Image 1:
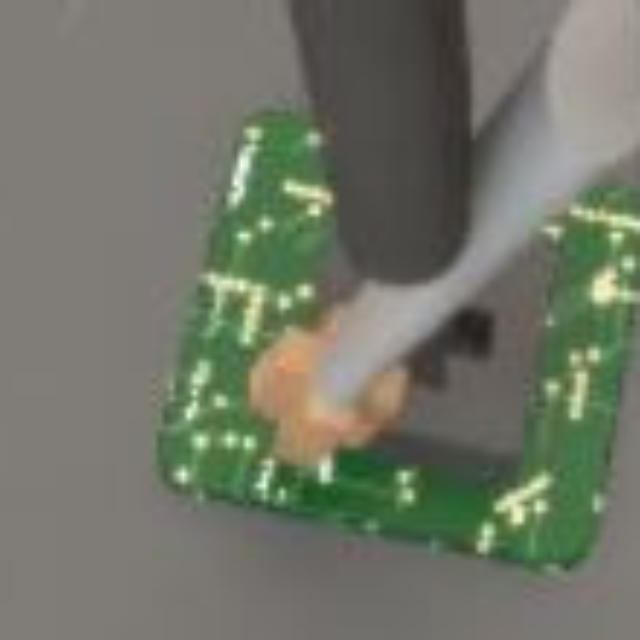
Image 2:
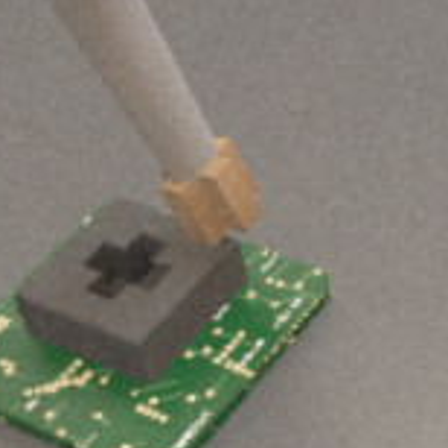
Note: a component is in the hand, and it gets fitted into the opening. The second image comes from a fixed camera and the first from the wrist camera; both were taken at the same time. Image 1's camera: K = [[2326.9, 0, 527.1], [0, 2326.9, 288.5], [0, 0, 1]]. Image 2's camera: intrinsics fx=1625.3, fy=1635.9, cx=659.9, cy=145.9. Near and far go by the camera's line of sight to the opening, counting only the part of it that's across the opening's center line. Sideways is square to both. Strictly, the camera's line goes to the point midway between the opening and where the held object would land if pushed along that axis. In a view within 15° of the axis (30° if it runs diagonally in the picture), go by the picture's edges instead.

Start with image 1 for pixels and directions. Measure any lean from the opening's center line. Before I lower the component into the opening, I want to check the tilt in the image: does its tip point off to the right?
No
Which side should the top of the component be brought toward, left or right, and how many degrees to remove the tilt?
Left, 15°
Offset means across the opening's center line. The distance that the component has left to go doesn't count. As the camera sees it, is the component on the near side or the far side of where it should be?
the near side
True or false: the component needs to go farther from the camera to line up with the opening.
True
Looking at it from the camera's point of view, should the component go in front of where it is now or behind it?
behind
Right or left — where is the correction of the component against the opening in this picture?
Right
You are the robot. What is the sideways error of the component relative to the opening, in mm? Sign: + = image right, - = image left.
-9.8 mm
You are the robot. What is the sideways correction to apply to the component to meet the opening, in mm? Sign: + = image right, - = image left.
+9.8 mm
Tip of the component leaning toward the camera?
Yes
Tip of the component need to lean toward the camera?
No
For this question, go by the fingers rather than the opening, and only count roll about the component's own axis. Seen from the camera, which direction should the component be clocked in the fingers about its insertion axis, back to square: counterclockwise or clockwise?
counterclockwise
